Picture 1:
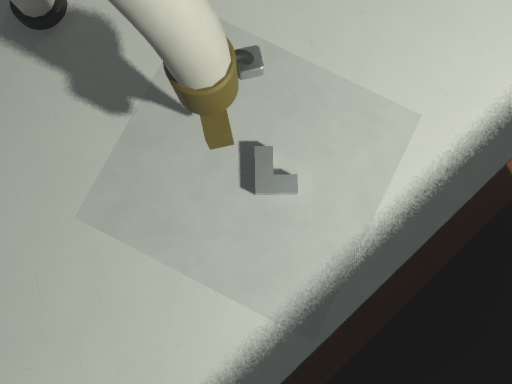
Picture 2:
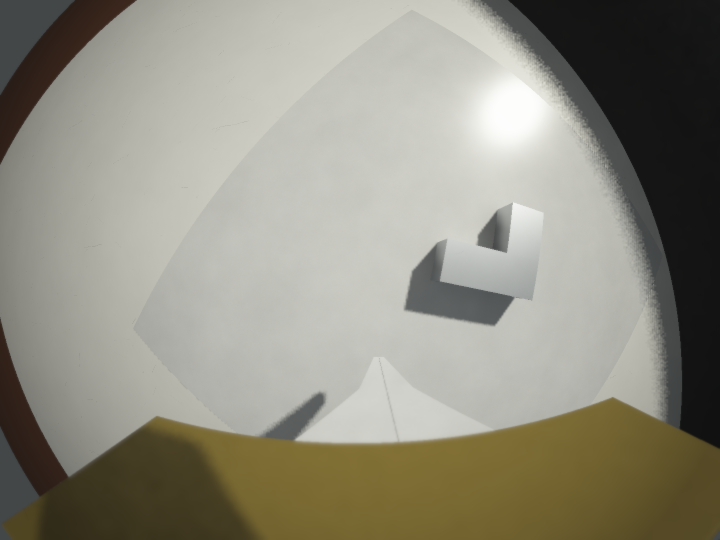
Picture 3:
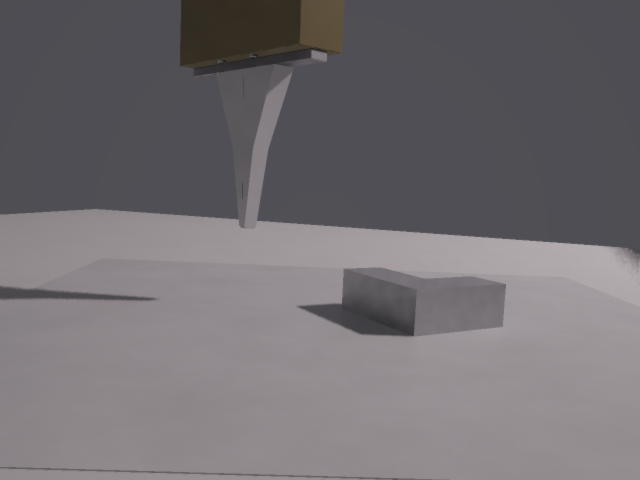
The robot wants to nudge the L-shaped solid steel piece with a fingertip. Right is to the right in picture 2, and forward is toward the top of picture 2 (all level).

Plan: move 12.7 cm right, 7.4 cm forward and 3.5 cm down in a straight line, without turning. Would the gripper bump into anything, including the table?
Yes
